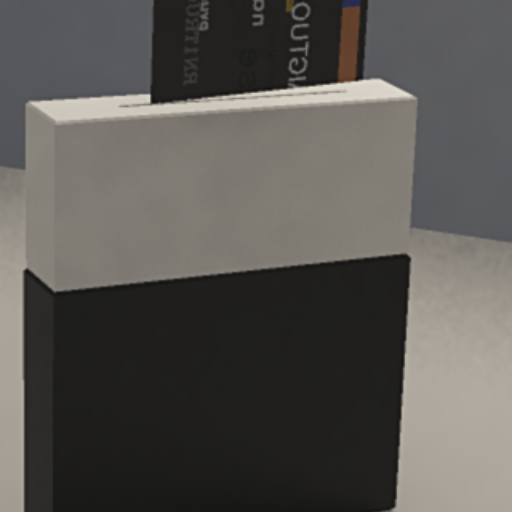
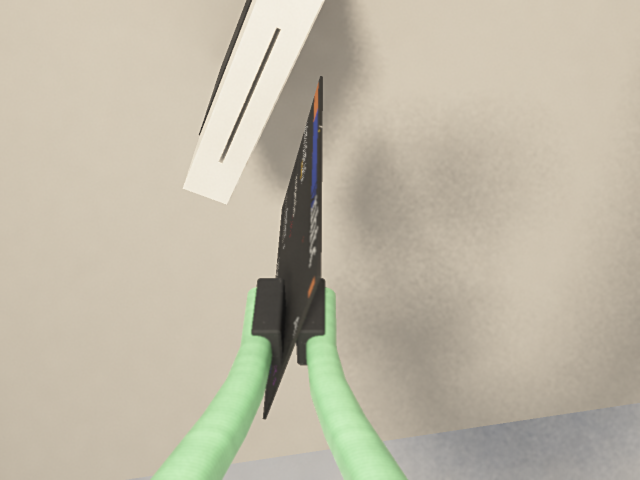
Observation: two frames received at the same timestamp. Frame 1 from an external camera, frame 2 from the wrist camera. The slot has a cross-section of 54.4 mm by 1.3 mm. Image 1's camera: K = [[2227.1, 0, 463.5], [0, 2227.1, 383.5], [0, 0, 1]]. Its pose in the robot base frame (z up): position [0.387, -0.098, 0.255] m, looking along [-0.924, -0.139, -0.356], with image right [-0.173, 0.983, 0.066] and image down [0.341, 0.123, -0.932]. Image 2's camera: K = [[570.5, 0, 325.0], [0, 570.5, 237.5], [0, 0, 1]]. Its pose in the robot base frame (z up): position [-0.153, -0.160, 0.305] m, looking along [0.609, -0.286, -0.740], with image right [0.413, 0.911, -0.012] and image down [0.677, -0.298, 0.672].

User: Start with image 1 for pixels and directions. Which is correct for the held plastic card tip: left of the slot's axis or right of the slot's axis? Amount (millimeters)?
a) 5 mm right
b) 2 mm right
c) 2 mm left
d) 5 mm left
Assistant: a

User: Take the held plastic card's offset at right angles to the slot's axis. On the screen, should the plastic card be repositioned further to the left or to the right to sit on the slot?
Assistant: It should be repositioned further to the left.

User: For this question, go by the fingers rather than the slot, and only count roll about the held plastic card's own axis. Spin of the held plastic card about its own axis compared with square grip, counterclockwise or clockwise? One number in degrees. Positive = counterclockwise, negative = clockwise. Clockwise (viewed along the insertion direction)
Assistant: -15

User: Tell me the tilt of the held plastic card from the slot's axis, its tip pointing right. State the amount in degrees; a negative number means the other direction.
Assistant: -1

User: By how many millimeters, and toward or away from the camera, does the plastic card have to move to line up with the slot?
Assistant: 21 mm away from the camera.

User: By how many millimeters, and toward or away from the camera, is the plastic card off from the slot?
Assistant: 21 mm toward the camera.

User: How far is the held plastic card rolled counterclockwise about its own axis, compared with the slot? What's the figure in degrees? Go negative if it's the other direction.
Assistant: 10
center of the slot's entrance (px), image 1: [235, 98]
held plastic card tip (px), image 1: [260, 91]
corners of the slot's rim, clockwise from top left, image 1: [122, 105], [340, 90], [343, 91], [124, 106]
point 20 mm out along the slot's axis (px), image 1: [238, 8]
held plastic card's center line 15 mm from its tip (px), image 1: [263, 21]
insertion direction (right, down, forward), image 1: [-0.07, 0.93, 0.36]
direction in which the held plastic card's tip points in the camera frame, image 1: [-0.08, 0.93, 0.36]
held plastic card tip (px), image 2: [300, 148]
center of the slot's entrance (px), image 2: [247, 101]
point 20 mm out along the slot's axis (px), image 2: [239, 134]
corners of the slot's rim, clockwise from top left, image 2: [275, 30], [279, 32], [223, 161], [219, 160]
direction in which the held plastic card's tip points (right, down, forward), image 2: [0.00, -0.67, 0.75]
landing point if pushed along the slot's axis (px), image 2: [301, 136]
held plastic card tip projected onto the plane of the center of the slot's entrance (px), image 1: [259, 124]
